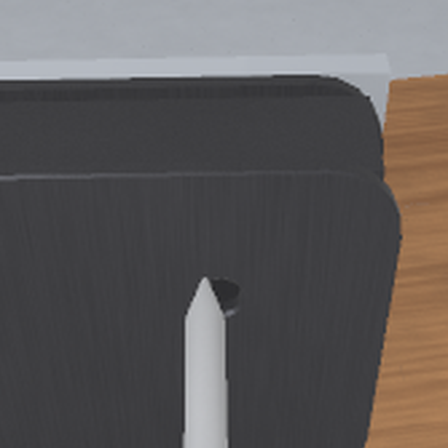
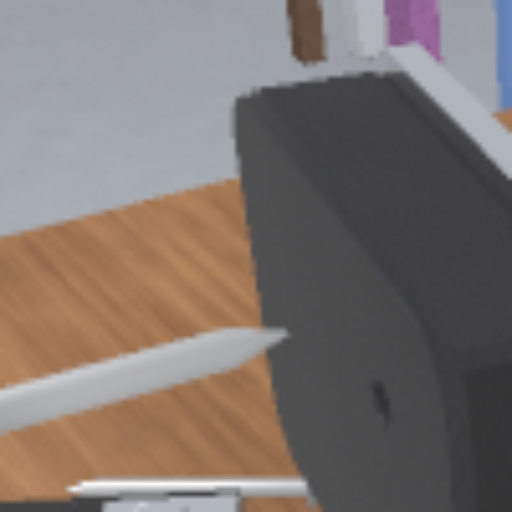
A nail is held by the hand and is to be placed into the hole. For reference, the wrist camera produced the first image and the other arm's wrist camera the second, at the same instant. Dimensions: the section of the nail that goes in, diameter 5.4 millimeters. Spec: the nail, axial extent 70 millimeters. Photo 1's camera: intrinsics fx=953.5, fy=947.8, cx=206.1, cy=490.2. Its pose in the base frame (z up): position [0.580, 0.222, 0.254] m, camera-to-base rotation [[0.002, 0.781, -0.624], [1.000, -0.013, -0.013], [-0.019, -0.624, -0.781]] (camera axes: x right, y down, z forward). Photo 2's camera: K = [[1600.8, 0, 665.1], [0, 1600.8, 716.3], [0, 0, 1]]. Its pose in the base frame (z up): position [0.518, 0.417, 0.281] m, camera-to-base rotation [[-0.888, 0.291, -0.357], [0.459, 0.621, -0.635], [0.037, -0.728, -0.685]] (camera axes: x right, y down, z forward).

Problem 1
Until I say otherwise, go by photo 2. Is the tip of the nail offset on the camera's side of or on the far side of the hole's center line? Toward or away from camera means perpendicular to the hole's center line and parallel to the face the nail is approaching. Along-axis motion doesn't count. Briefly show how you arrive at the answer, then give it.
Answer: Photo 2: tip at (287, 332), hole at (381, 404)
Photo 1: tip at (204, 279), hole at (220, 298)
Let g be the gap along the axis, d the offset away from photo 2's camera, and s the offset downward in photo 2
s ≈ -12.5 mm
In photo 2 it looks 10.0 mm out along the axis: 0.97 g + 0.25 d + 0.01 s = 10.0
In photo 1 it looks -2.3 mm across the axis (right is positive): -0.85 d + 0.52 s = -2.3
Solving: g = 11.7 mm, d = -4.9 mm
Answer: Camera's side
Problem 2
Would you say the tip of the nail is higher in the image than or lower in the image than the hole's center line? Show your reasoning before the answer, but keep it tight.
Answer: Tip at (287, 332), hole at (381, 404)
Gap along the axis ≈ 11.6 mm
Pushed straight in, it lands at (368, 315)
Its miss has a component of 90.1 px up in the image
Scale that way ≈ 7.24 px/mm
Offset = 90.1 / 7.24 = 12.4 mm
Answer: Higher
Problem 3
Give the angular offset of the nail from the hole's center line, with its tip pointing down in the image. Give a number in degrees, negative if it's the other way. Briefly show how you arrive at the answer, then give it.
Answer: Tip at (287, 332)
30 mm back along its center line: (69, 392)
If it were straight, that would be at (65, 379)
The difference has a component of 13.9 px down in the image
At about 7.92 px/mm, that's 13.9 / 7.92 = 1.8 mm
Its tail end leans asin(1.8 / 30) = 3° that way, so its tip points up in the image
Answer: -3
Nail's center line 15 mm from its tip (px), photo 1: (205, 356)
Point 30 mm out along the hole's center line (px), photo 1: (223, 435)
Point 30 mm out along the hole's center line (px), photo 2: (175, 452)
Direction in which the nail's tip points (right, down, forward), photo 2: [0.89, -0.34, 0.31]
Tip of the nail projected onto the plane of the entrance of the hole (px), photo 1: (204, 230)
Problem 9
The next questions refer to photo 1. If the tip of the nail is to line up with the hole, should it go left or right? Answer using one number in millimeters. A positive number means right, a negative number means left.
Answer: 2.4
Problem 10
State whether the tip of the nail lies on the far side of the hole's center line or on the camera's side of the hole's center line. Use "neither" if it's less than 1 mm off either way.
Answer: Camera's side
